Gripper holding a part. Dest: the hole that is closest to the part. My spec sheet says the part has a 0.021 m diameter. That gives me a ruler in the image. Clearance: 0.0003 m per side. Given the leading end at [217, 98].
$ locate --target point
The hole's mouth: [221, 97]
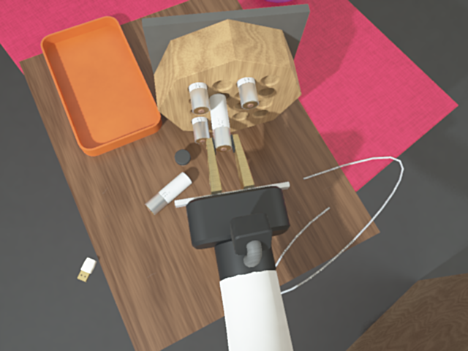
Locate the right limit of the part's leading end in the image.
[225, 97]
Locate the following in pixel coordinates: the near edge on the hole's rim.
[220, 93]
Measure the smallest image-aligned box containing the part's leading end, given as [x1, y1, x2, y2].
[209, 93, 225, 102]
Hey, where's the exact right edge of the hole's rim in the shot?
[229, 96]
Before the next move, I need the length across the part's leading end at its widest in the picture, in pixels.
17 px
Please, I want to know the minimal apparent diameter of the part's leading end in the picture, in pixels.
9 px
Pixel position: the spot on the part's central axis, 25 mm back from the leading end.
[219, 115]
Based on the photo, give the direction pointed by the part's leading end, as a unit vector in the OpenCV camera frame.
[-0.12, -0.93, 0.35]
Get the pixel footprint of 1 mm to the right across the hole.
0.8
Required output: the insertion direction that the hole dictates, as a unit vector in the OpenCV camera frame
[-0.16, -0.94, 0.31]
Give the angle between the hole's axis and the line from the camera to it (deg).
61°
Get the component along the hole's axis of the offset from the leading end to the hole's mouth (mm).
3 mm
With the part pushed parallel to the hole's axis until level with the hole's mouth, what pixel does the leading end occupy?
[217, 96]
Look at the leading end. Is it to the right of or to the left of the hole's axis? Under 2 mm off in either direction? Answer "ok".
left
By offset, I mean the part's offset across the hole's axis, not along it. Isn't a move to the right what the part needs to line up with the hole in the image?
Yes
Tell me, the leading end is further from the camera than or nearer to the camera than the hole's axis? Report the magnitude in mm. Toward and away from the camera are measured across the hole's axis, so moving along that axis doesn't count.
Hard to tell from this view: somewhere between 9 mm nearer and 3 mm further. I'd look again from closer, or from another side.
